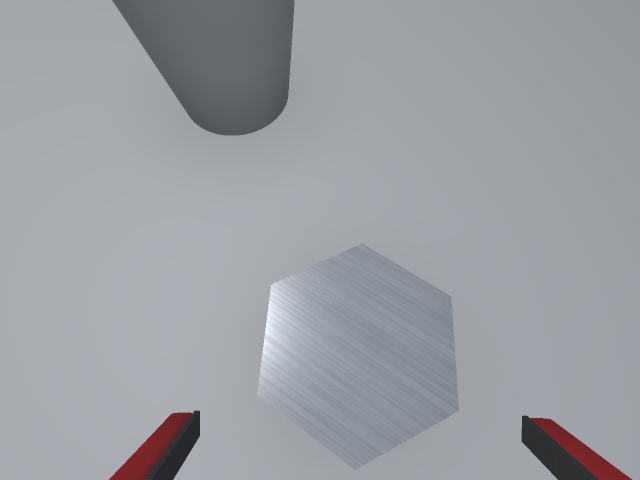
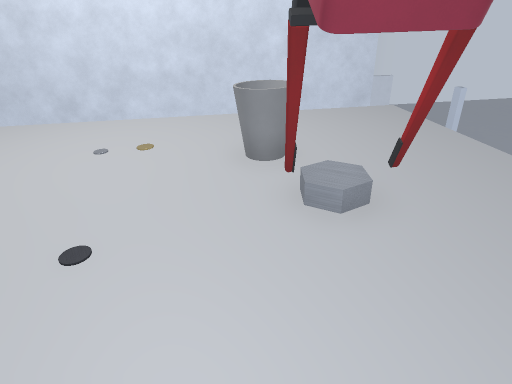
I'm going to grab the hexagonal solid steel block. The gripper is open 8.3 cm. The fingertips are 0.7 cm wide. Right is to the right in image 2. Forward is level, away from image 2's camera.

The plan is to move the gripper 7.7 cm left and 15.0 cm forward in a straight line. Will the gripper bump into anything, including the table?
Yes
